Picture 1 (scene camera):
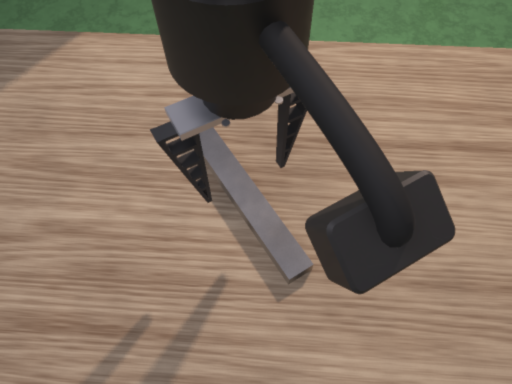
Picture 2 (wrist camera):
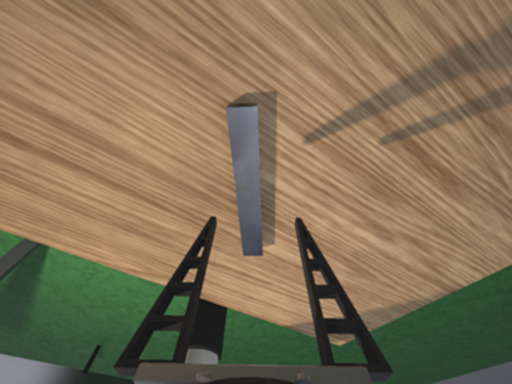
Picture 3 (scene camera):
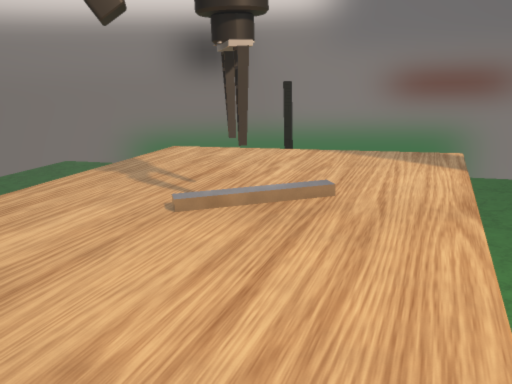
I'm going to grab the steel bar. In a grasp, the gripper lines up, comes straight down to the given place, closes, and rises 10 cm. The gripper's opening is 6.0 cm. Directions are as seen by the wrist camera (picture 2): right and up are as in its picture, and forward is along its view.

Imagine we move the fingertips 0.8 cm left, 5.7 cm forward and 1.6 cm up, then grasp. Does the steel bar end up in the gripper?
Yes.

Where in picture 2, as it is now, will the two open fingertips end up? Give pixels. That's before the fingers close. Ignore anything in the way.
[218, 197] and [276, 198]

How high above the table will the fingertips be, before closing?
0.8 cm
